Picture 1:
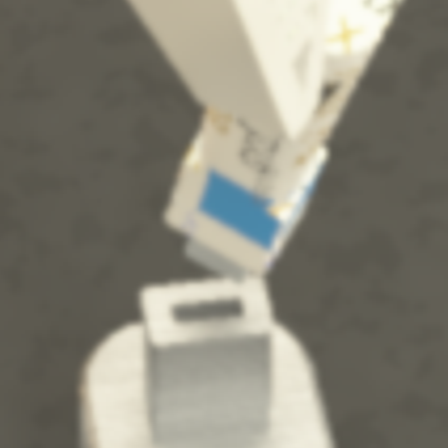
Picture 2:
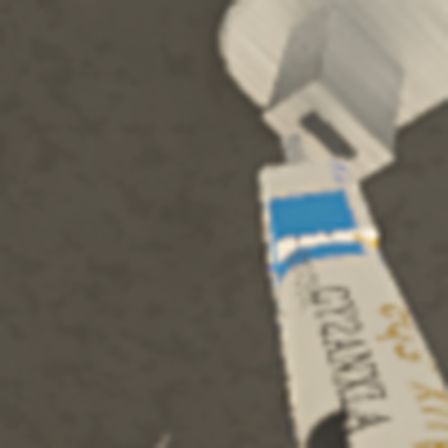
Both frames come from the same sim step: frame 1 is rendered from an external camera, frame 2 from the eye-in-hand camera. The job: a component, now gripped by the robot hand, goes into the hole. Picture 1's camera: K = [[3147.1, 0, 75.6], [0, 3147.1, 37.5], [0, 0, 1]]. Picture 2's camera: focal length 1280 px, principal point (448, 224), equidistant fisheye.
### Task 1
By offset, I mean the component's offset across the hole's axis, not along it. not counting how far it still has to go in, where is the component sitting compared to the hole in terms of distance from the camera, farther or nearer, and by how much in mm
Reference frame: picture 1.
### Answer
farther, 3.4 mm
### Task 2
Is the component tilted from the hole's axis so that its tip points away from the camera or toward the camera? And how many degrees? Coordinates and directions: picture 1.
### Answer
Away, 23 degrees
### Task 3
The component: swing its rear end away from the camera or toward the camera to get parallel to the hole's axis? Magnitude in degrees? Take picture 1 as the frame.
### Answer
Away, 23 degrees
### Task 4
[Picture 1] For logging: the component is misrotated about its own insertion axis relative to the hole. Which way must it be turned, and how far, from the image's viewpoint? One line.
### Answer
counterclockwise 37 degrees
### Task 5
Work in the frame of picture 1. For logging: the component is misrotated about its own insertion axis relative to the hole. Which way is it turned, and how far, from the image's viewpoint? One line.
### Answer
clockwise 37 degrees
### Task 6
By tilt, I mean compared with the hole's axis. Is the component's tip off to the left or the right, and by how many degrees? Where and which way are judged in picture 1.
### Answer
The left, 7°
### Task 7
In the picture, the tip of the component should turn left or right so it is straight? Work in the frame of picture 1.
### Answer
right
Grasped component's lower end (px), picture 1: (216, 263)
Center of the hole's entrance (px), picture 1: (207, 310)
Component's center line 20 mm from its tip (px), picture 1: (241, 196)
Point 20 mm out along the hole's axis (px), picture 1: (208, 180)
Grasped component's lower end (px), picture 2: (293, 163)
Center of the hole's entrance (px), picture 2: (328, 137)
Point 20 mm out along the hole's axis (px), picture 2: (301, 263)
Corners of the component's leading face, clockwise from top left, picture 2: (281, 135), (299, 133), (304, 191), (287, 194)
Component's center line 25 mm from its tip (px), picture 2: (322, 265)
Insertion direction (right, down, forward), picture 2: [0.06, -0.67, 0.74]
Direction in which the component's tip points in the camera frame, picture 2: [-0.22, -0.41, 0.88]
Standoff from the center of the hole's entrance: 3.8 mm
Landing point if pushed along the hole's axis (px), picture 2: (298, 142)
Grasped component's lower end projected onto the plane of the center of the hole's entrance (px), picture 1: (216, 286)
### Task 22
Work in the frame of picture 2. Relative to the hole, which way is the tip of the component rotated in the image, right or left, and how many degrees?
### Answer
Left, 11 degrees
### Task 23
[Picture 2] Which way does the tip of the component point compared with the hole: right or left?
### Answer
Left
